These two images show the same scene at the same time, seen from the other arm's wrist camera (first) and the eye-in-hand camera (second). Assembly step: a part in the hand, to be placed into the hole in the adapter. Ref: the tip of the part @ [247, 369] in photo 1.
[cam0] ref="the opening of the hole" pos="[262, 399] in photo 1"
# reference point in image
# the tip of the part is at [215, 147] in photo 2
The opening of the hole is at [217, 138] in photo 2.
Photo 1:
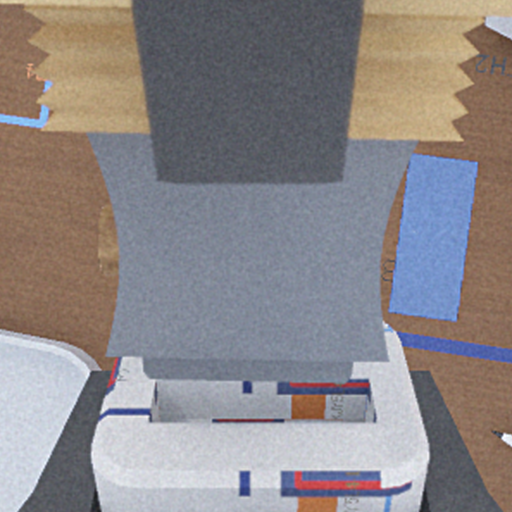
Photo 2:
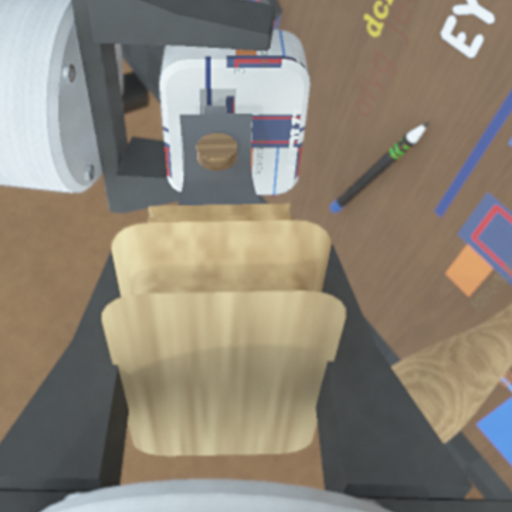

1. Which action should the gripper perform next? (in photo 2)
Shift the part 2.1 mm further from the camera. Then slide it straight in.
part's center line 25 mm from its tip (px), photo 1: [251, 205]
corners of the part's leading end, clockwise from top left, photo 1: [154, 356], [341, 360], [345, 383], [149, 379]
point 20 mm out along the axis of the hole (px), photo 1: [263, 283]
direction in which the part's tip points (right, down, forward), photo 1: [-0.03, 0.86, 0.51]
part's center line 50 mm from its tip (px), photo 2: [221, 320]
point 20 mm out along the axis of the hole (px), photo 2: [217, 190]
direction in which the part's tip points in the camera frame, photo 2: [-0.01, -0.67, 0.74]
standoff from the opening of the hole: 6.1 mm
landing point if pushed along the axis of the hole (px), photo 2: [215, 132]
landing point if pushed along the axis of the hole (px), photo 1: [248, 402]
